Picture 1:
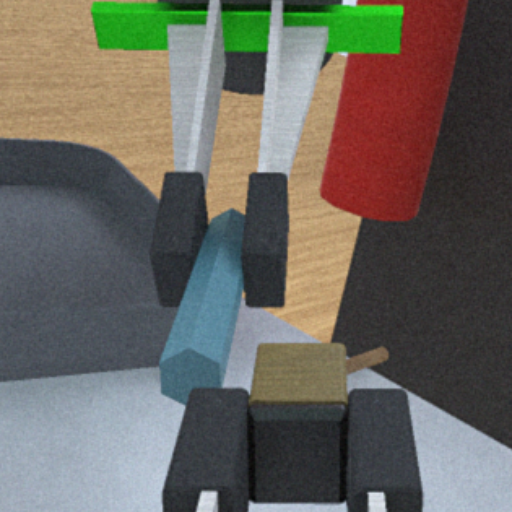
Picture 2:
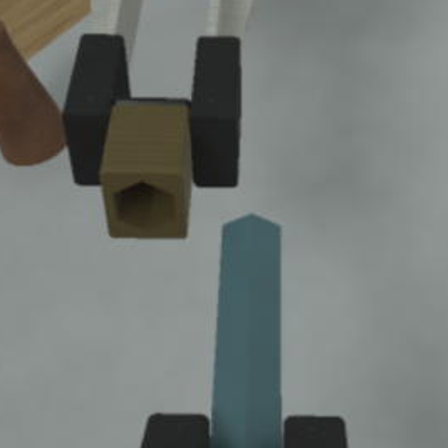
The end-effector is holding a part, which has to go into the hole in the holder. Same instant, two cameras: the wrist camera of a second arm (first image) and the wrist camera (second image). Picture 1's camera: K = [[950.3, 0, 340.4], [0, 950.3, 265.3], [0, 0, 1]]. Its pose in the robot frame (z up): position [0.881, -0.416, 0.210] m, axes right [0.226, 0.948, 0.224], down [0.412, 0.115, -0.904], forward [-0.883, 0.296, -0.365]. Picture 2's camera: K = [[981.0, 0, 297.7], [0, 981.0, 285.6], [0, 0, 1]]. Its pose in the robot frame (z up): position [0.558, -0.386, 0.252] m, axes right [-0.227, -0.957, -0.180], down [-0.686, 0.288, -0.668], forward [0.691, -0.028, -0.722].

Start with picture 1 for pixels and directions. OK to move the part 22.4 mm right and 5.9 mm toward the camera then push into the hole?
Yes. It's already straight, so go ahead.
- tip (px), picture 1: (190, 378)
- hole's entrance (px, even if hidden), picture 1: (301, 386)
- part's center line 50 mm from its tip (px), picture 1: (216, 286)
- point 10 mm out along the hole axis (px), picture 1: (302, 363)
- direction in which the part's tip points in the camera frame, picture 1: [0.01, 0.36, -0.93]
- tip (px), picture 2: (251, 237)
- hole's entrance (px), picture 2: (144, 207)
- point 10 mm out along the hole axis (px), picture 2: (140, 240)
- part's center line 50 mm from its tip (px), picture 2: (246, 436)
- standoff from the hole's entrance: 6.8 mm
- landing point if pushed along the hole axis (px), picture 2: (252, 215)
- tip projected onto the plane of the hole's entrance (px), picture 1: (185, 395)
